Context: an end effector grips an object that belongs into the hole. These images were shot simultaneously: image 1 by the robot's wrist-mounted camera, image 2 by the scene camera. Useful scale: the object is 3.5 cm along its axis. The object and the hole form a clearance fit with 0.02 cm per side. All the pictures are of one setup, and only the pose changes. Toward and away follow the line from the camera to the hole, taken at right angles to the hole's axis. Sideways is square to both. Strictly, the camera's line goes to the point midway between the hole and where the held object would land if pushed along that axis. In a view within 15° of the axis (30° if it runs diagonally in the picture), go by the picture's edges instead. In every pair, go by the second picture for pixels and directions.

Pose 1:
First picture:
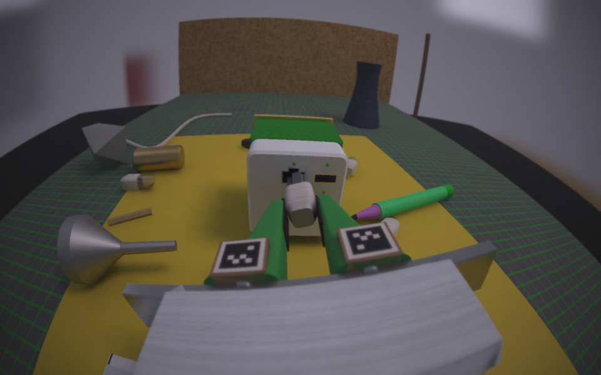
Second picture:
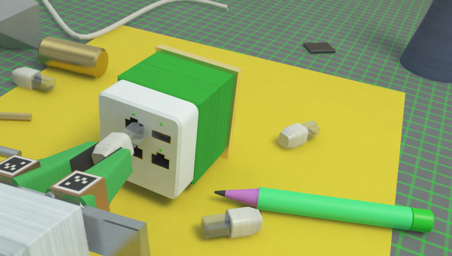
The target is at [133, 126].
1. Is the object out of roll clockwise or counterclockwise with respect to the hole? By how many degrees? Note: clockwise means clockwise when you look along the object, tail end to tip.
17 degrees counterclockwise
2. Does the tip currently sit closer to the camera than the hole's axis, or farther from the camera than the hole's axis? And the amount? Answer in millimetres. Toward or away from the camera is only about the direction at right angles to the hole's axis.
1.0 mm closer
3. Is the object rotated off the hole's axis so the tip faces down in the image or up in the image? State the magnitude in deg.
1 degree up
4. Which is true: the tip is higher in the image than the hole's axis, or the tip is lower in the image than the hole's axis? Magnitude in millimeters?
3.3 mm lower
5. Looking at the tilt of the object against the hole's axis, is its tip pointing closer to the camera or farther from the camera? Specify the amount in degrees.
1 degree closer
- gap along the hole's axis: 0.3 mm

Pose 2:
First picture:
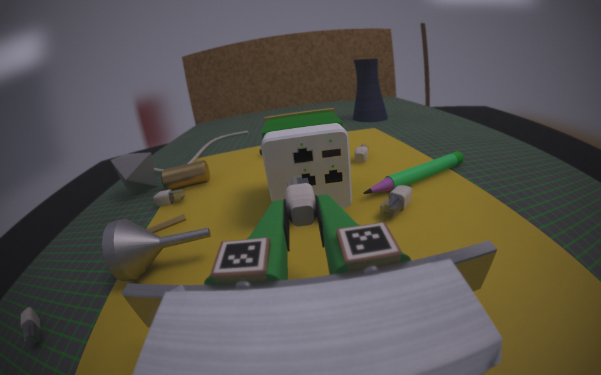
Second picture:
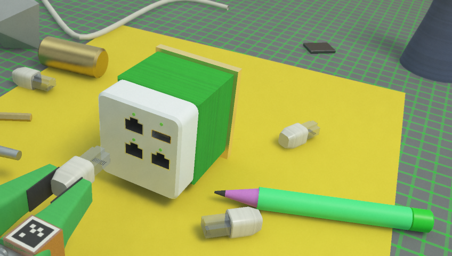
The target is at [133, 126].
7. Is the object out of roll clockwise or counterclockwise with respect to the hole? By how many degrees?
1 degree clockwise
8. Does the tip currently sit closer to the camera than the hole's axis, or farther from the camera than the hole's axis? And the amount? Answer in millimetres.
9.2 mm farther
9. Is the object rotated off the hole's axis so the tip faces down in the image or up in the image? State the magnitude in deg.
1 degree up
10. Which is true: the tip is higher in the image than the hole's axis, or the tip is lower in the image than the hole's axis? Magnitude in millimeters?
1.1 mm lower
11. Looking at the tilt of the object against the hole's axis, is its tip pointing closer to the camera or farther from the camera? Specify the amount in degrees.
1 degree farther
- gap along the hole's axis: 23.8 mm

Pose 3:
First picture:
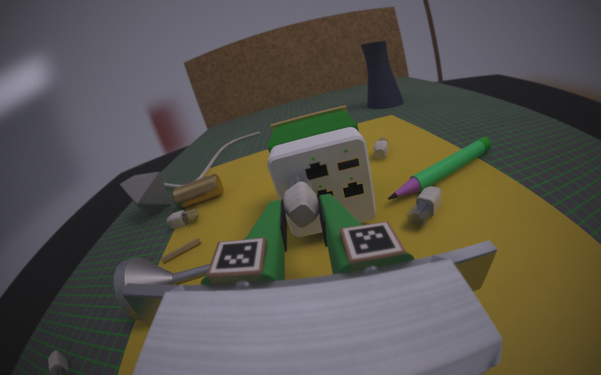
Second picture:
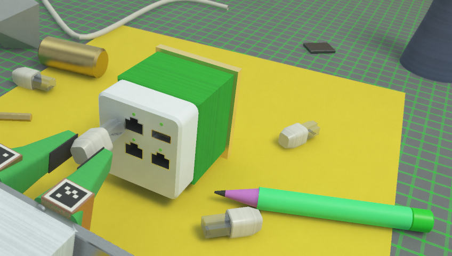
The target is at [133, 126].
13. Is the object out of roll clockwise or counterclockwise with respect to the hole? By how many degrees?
23 degrees counterclockwise
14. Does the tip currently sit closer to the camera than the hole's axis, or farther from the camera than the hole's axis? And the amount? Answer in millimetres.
10.3 mm farther
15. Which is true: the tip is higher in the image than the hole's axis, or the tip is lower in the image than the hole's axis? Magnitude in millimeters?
5.9 mm higher
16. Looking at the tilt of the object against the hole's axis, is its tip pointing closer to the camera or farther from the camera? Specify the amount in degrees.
3 degrees farther
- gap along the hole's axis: 1.5 mm
